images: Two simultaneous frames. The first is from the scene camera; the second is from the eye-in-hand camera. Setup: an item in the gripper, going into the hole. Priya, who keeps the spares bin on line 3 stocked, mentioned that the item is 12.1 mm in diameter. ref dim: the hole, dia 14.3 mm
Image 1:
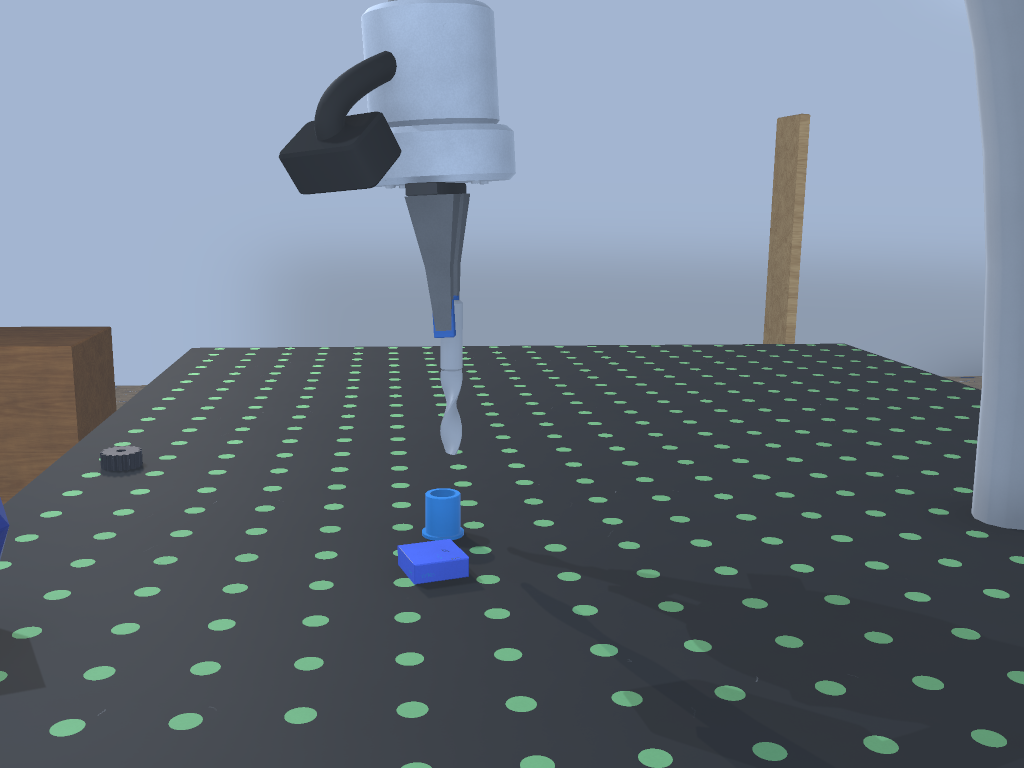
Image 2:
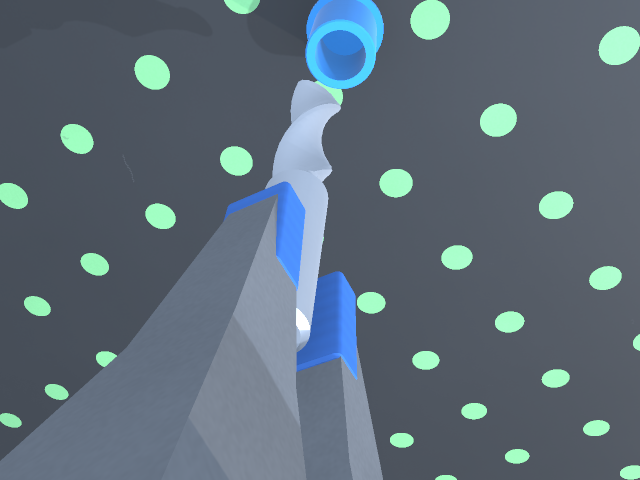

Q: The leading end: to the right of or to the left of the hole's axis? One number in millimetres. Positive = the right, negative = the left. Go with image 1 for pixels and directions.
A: 4.5
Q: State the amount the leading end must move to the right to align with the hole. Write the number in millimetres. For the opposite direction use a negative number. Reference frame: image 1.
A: -4.5
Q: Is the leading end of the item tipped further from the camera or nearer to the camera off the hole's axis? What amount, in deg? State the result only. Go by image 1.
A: 1° nearer
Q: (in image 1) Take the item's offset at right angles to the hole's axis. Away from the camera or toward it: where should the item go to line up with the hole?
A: Away from it
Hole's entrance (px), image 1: (442, 493)
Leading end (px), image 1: (451, 452)
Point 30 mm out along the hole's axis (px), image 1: (442, 441)
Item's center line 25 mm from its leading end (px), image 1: (451, 407)
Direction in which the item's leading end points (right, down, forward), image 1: [-0.01, 0.98, 0.18]
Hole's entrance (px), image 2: (340, 55)
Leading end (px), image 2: (318, 96)
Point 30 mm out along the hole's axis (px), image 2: (332, 98)
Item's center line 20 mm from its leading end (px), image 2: (310, 132)
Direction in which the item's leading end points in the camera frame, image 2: [0.08, -0.60, 0.80]
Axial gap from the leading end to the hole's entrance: 23.8 mm
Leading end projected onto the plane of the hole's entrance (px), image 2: (325, 62)
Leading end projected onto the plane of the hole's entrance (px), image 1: (451, 493)
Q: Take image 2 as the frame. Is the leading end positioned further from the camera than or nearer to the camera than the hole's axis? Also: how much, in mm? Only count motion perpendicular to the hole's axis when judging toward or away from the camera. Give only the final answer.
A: 2.8 mm further
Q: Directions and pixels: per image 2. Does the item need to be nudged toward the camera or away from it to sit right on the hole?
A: Toward it
